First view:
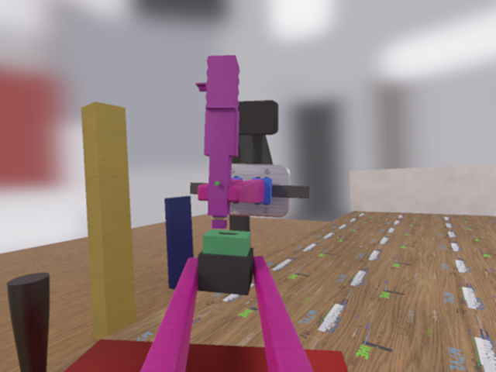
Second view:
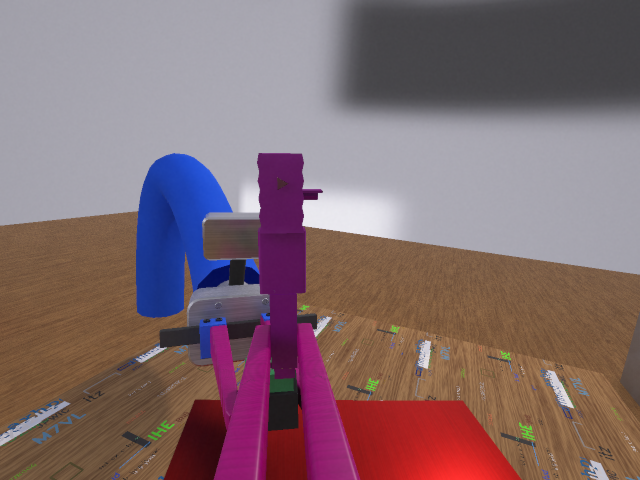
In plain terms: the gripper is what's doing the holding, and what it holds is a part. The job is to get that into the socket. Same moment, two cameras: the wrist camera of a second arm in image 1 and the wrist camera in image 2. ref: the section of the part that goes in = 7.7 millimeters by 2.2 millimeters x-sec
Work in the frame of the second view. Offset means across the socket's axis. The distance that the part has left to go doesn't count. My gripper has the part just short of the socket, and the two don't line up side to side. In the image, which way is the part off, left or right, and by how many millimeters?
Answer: Right, 6.1 mm

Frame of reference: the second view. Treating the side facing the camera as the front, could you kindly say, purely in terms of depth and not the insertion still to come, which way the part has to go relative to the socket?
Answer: Toward the back

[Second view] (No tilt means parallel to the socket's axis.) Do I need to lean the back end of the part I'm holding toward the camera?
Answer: No.

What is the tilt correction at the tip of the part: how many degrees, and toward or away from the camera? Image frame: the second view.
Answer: 2° toward the camera
